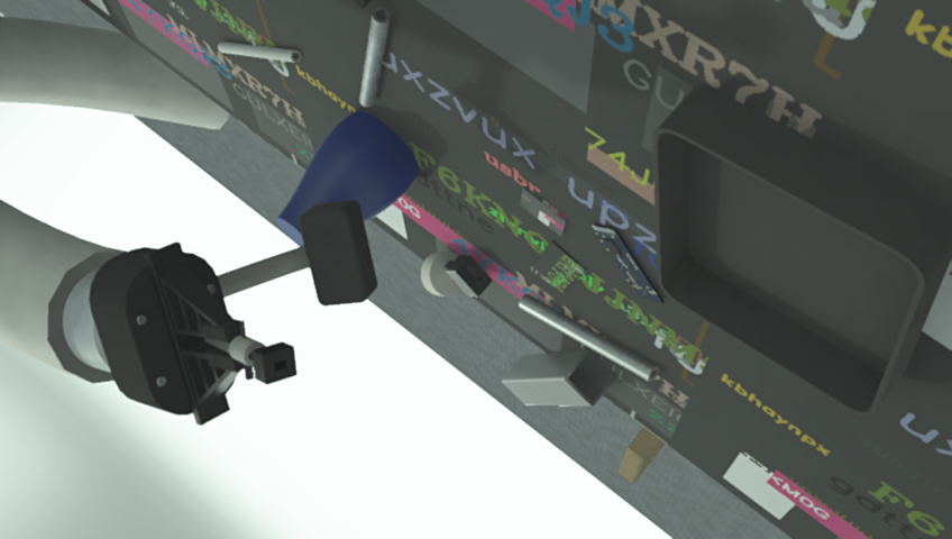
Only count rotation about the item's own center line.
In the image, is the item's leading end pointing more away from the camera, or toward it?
Toward
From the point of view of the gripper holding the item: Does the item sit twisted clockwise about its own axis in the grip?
No
